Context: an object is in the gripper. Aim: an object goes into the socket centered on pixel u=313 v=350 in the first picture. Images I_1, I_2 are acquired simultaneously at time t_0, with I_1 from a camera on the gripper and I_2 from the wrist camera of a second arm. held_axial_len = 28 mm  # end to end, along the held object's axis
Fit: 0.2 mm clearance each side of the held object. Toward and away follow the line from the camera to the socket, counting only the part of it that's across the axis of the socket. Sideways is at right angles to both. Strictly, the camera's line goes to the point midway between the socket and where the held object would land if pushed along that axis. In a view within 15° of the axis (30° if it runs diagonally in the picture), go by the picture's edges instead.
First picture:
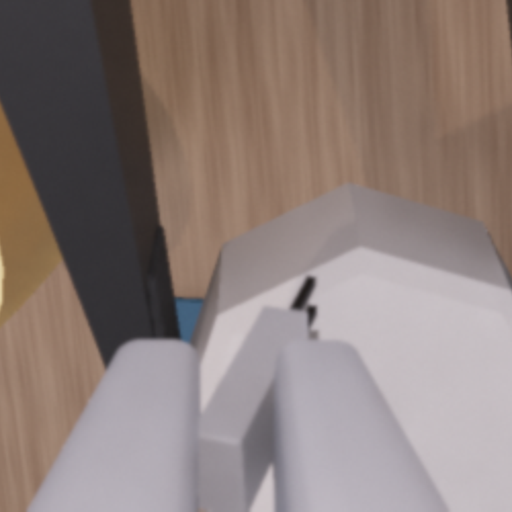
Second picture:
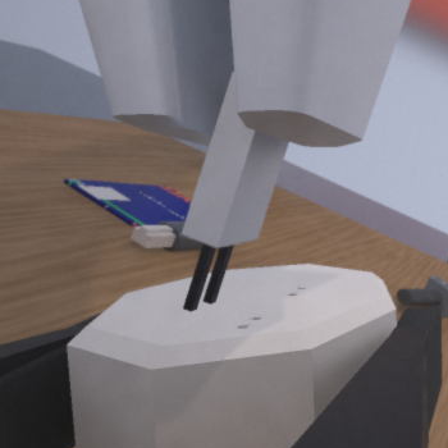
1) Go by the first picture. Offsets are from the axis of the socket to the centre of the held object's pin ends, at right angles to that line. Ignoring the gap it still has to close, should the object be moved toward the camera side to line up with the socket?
No
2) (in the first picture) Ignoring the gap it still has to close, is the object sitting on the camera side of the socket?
Yes
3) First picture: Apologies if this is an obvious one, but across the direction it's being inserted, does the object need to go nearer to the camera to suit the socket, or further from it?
further
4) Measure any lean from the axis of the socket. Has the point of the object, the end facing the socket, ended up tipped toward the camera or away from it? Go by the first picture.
Toward the camera
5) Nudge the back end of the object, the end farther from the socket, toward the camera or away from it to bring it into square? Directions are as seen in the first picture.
Toward the camera
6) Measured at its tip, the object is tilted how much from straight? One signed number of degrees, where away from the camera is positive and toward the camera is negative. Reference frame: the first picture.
-3°
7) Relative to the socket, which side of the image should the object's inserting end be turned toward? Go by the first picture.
Left
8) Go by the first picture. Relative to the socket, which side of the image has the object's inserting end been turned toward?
Right
